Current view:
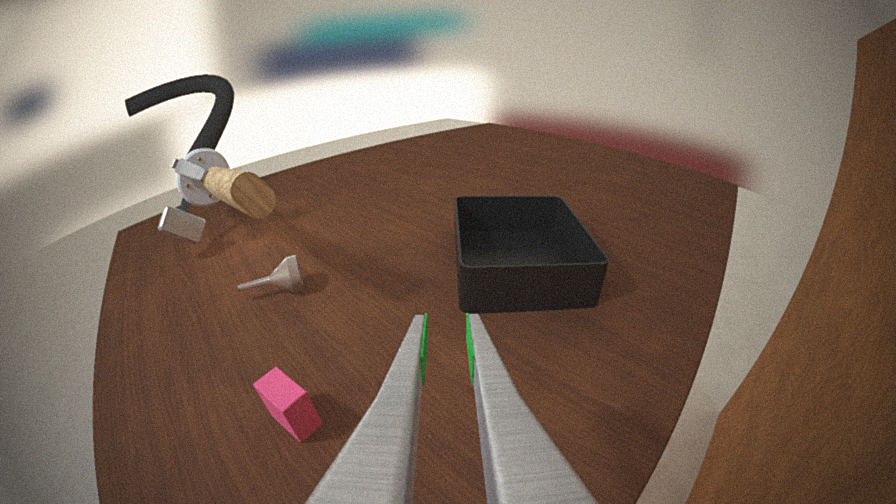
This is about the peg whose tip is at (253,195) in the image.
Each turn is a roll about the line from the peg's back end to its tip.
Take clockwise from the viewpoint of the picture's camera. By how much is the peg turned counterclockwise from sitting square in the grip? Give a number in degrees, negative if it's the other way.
-15
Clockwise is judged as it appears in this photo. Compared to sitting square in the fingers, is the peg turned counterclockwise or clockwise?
clockwise
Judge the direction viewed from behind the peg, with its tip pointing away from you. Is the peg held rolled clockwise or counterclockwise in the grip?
counterclockwise
